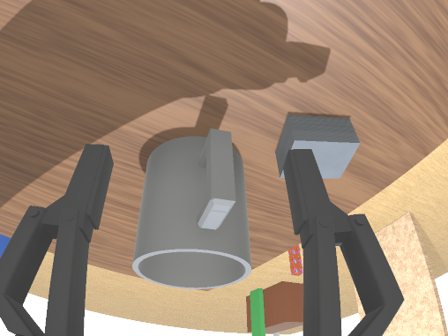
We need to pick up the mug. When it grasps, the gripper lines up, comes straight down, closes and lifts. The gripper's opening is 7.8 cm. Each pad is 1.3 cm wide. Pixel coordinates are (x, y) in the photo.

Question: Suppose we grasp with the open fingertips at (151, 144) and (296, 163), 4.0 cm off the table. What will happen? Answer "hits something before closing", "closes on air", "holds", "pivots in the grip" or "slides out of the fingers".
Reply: holds
